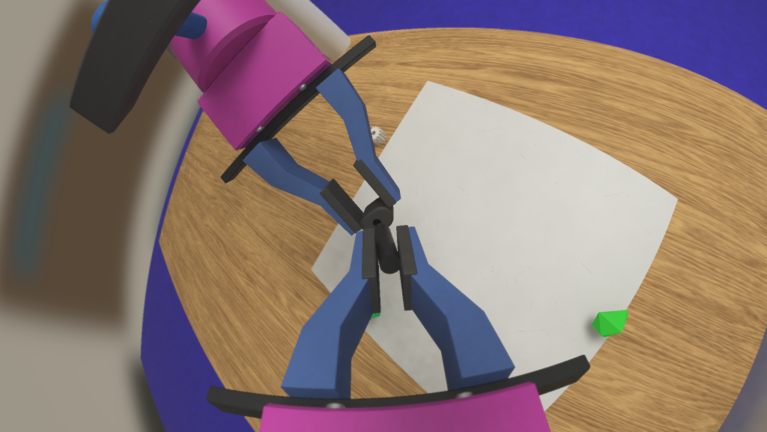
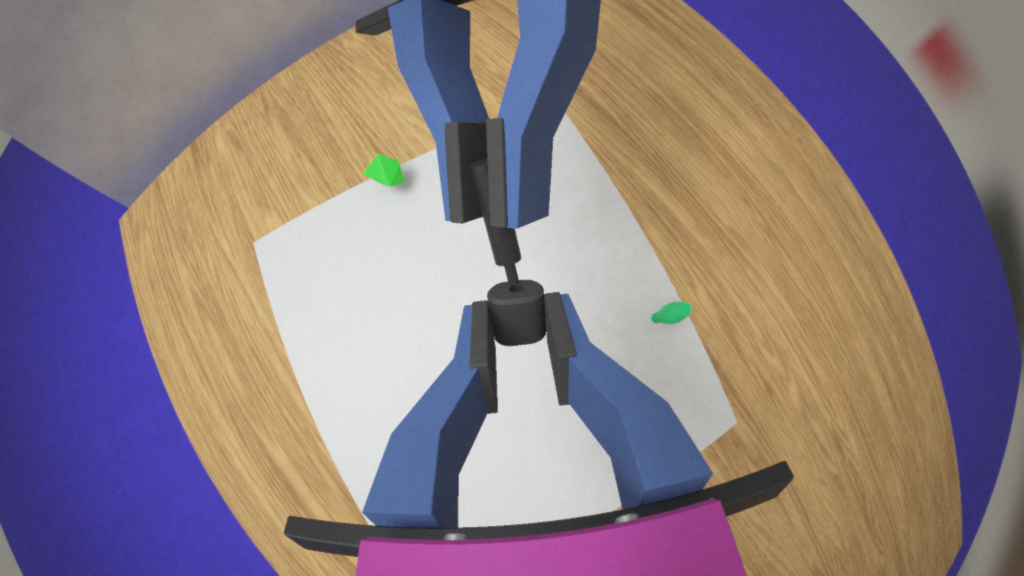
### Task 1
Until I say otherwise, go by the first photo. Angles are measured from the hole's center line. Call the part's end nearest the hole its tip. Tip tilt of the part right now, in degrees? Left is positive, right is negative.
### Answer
+7.7°

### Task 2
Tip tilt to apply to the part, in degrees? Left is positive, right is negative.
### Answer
-7.7°

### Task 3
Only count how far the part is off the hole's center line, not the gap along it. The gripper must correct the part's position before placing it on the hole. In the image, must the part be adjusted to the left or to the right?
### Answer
To the left

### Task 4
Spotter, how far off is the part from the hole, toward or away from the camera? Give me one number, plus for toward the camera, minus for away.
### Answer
-1.2 mm

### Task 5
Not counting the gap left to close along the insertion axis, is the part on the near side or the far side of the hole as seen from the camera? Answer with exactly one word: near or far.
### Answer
far

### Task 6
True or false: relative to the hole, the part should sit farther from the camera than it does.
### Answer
False
